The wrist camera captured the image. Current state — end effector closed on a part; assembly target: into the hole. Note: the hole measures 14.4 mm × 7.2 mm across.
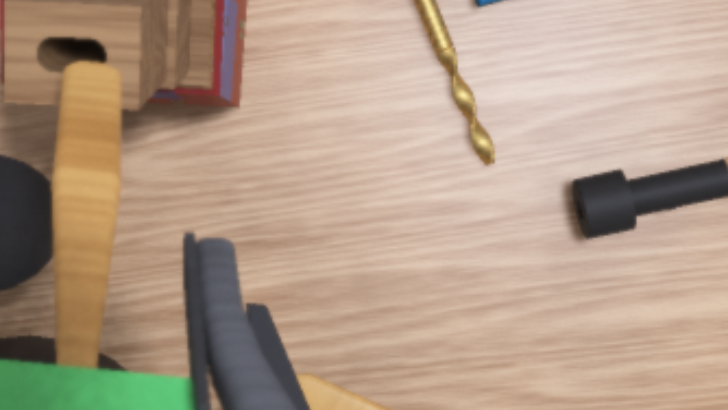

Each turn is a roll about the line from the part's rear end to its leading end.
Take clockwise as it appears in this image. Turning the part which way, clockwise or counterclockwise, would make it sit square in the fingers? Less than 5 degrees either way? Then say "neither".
Counterclockwise
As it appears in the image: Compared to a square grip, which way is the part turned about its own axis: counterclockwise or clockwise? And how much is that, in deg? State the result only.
7 degrees clockwise
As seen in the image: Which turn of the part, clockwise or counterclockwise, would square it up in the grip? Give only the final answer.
Counterclockwise
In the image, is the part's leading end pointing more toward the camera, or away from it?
Away
